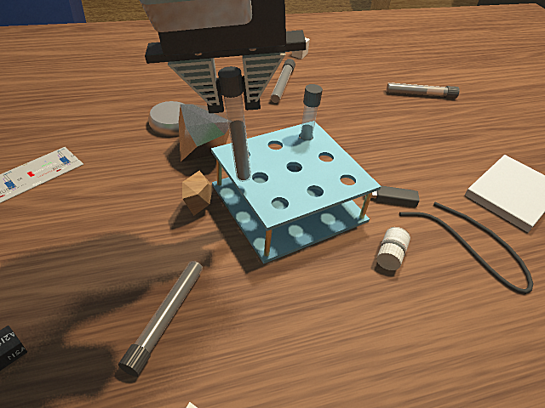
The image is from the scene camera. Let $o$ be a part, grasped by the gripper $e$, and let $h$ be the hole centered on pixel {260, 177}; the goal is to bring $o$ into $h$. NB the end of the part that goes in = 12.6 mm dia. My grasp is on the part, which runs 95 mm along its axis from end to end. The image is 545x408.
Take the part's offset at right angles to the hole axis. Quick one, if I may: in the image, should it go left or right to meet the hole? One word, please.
right
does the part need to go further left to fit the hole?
no
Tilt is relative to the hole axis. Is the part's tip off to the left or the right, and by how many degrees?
The right, 8°
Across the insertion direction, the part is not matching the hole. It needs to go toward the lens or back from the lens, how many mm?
Back from the lens, 15 mm.
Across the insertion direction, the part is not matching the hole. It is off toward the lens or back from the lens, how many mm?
Toward the lens, 15 mm.
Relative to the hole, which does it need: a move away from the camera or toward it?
away
